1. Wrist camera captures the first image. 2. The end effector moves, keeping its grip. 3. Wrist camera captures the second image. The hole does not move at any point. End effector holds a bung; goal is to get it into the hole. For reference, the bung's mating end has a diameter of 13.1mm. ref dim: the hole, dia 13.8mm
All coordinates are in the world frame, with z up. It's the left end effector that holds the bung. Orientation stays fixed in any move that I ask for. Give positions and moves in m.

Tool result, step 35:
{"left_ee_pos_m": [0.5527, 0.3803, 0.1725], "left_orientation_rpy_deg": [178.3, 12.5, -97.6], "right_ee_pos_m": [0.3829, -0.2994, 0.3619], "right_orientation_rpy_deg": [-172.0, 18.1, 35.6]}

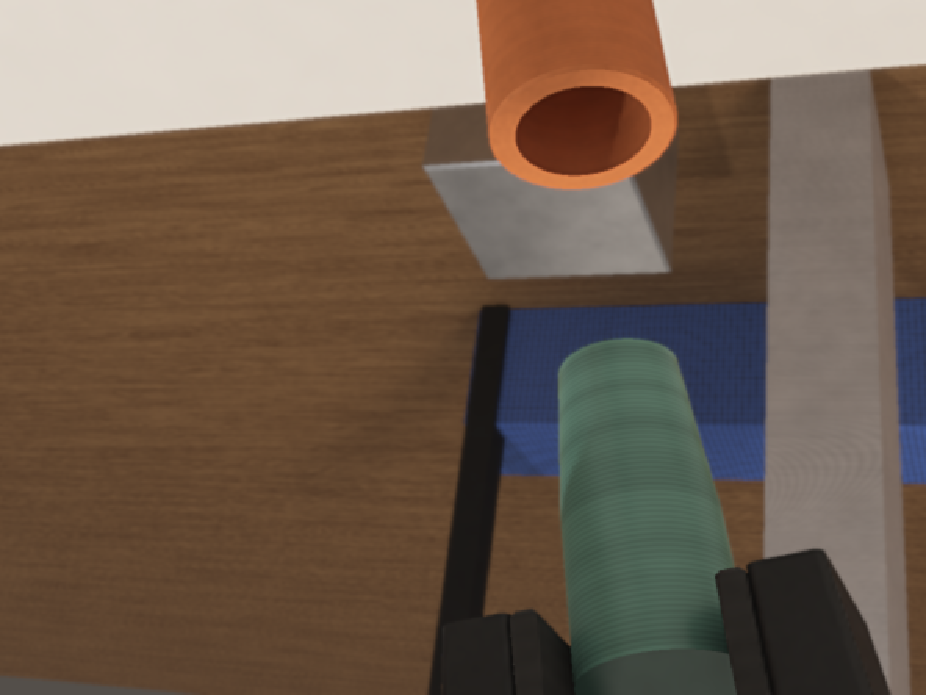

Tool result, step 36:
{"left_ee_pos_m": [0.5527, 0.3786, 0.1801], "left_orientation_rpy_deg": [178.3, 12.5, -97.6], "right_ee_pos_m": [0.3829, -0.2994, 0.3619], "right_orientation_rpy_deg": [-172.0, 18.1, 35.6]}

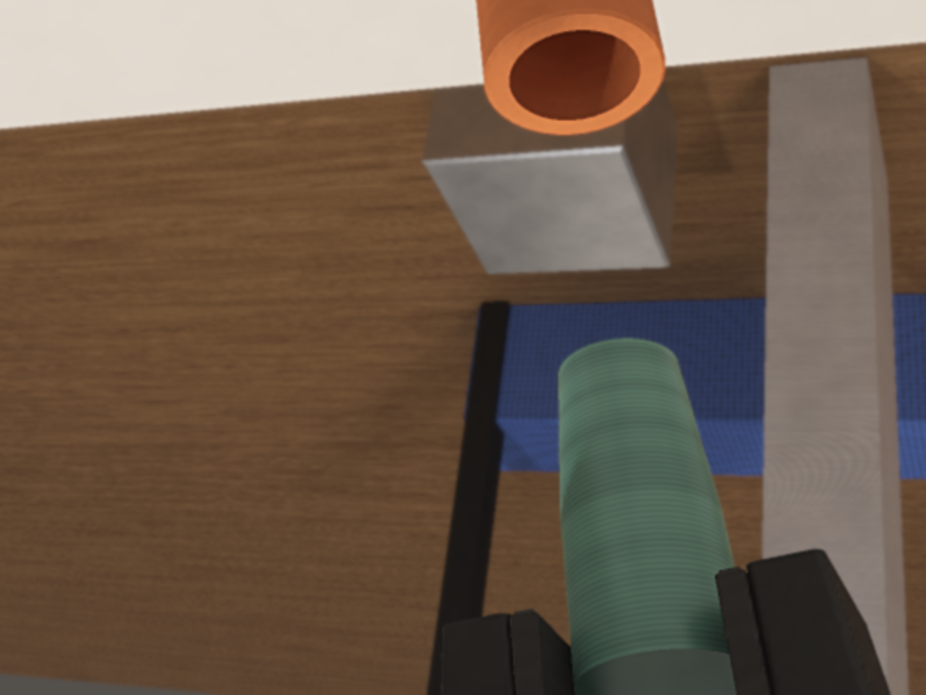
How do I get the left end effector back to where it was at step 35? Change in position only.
[0.0000, 0.0017, -0.0076]
